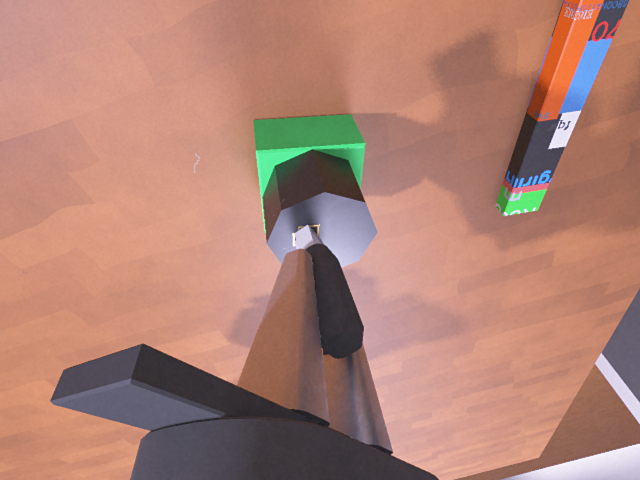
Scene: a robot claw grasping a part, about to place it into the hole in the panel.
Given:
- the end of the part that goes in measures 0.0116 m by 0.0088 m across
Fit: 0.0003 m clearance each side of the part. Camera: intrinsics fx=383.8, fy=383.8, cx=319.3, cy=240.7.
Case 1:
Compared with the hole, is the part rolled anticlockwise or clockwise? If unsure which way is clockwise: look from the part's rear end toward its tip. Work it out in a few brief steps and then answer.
Across its tip, its midline runs from (300, 243) to (317, 231)
Matched to the hole, that would run from (298, 238) to (319, 236)
So it's rolled about 33° anticlockwise
Answer: Anticlockwise

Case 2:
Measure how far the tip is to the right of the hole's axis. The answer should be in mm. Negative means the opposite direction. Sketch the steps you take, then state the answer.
Tip at (308, 237), hole at (308, 238)
Gap along the axis ≈ 0.7 mm
Pushed straight in, it lands at (308, 236)
Its miss has a component of 0.4 px to the right
Scale that way ≈ 2.44 px/mm
Offset = 0.4 / 2.44 = 0.2 mm
Answer: 0.2

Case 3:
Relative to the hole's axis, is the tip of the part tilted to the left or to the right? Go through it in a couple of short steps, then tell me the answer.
Tip at (308, 237)
50 mm back along its center line: (339, 335)
If it were straight, that would be at (331, 344)
The difference has a component of 8.9 px to the right
At about 3.2 px/mm, that's 8.9 / 3.2 = 2.8 mm
Its rear end leans asin(2.8 / 50) = 3° that way, so its tip points to the left
Answer: Left

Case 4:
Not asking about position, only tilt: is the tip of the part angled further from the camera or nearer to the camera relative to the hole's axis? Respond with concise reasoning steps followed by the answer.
If it were straight, the part would be seen about 44° from end-on
It's seen about 39° from end-on
Its rear end leans 44 - 39 = 5° nearer to the camera, so its tip points further from the camera
Answer: Further

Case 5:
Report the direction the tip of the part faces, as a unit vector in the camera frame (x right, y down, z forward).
[-0.21, -0.61, 0.76]

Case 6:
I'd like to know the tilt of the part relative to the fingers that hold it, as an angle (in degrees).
17°

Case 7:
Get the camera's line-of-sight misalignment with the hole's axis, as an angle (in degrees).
44°

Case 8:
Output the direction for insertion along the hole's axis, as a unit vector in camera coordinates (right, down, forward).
[-0.17, -0.68, 0.71]

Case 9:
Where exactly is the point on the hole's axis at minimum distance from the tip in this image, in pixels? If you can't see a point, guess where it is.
(308, 239)
